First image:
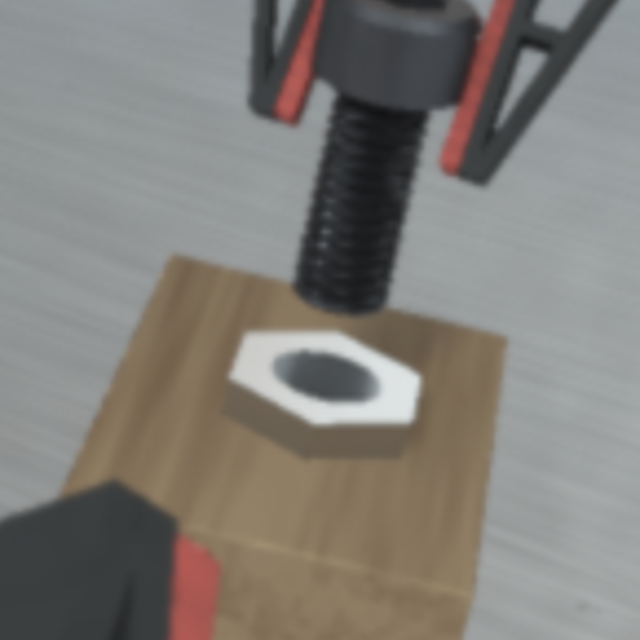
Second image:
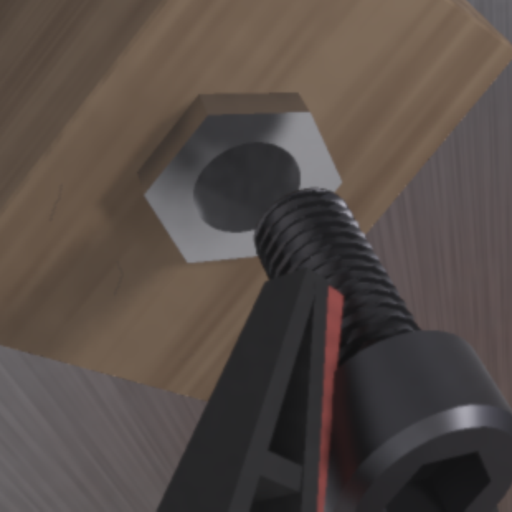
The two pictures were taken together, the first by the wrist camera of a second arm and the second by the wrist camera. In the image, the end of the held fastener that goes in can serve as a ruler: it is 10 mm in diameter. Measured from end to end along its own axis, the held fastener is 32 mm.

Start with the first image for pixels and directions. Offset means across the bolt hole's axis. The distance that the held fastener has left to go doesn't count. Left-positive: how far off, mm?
1 mm
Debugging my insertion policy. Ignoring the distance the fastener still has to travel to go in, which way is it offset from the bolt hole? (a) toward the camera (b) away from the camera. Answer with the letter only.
a
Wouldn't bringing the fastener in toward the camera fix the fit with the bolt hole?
No
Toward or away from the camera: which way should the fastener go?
Away from the camera
